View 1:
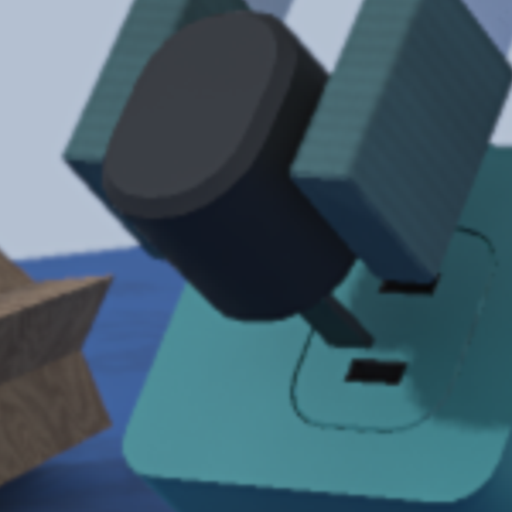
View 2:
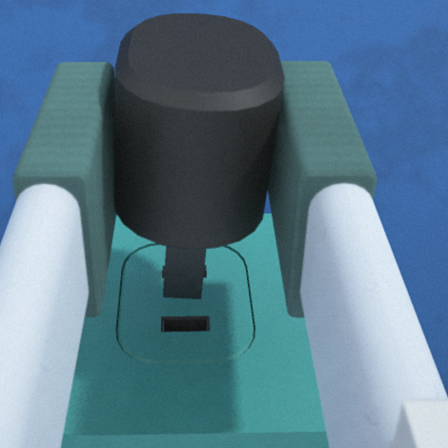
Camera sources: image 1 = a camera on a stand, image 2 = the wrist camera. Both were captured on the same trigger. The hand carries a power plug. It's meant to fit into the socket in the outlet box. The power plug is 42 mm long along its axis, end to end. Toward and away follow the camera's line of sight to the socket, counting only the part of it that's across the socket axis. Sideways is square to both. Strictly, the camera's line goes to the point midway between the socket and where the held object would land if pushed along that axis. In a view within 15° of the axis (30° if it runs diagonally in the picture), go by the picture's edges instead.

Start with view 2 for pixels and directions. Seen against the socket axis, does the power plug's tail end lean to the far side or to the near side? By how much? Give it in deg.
near side, 1 degree
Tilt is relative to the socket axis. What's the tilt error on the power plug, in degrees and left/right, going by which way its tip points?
4° left
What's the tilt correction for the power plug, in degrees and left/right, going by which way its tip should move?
4° right
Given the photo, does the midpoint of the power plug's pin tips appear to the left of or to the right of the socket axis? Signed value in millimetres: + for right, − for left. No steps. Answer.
0
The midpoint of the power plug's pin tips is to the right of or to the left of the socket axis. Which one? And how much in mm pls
0 mm
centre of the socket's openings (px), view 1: (393, 326)
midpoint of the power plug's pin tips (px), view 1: (372, 299)
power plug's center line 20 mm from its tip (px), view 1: (288, 209)
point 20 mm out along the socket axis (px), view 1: (319, 240)
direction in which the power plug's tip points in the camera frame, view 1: [0.47, 0.61, 0.64]
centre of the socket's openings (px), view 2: (184, 296)
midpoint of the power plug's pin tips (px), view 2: (182, 269)
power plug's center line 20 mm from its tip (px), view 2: (190, 175)
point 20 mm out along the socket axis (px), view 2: (183, 206)
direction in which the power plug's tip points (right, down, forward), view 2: [-0.06, 0.86, 0.51]
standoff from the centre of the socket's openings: 6 mm
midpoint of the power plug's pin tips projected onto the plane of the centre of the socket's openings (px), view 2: (182, 296)
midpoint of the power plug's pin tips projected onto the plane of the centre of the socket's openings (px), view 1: (395, 326)
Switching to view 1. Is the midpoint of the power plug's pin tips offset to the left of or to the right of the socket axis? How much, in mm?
0 mm
